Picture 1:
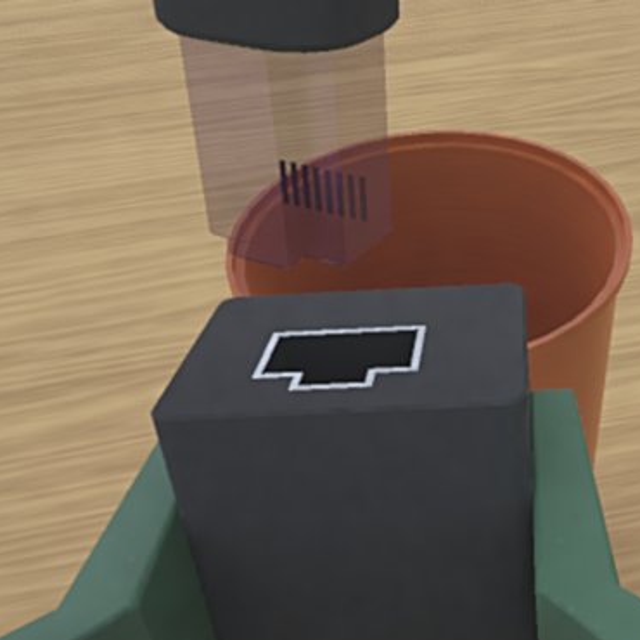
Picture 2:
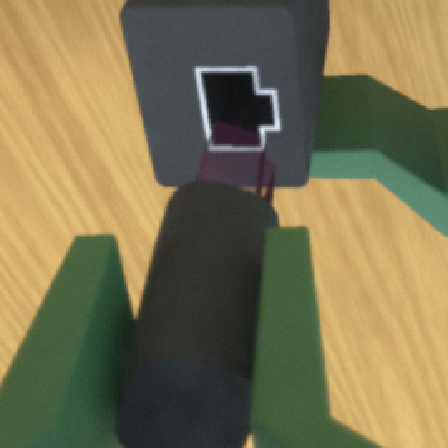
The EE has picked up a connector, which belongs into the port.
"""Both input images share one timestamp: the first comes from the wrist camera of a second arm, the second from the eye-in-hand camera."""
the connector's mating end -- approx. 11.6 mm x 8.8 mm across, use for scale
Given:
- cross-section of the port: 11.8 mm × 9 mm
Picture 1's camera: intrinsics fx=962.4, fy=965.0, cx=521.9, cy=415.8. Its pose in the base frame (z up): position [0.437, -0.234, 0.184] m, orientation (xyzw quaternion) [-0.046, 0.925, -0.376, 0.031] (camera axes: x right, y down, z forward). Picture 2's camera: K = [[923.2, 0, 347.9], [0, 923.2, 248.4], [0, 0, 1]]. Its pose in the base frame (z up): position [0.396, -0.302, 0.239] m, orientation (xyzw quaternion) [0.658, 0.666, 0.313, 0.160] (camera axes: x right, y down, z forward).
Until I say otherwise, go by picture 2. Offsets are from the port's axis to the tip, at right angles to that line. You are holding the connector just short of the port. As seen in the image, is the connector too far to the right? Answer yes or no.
Yes
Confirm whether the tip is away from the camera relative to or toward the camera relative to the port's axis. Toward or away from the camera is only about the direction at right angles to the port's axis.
Away
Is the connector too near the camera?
No
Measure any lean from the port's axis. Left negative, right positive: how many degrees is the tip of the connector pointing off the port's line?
-3°
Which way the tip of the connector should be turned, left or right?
It should be turned to the right.
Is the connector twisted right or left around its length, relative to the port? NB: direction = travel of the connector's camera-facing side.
Right
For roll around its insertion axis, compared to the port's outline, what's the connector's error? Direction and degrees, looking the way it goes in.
Clockwise 23°
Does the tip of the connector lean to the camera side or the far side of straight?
It leans to the far side, by 6°.
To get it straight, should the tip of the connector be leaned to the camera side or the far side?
Lean it 6° to the camera side.
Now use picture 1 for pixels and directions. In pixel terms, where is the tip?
[302, 234]
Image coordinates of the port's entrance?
[342, 351]
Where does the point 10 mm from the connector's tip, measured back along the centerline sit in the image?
[288, 100]
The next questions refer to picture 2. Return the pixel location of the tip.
[228, 165]
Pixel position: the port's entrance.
[232, 110]
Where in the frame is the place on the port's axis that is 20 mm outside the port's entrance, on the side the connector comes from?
[206, 205]
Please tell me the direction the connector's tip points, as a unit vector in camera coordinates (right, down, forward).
[-0.02, -0.59, 0.81]
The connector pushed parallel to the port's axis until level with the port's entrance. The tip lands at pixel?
[240, 119]
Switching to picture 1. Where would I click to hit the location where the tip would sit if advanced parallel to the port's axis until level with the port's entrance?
[323, 357]
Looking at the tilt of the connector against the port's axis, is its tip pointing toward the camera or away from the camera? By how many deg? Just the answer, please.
6 deg away
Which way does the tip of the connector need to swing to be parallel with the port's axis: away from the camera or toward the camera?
Toward
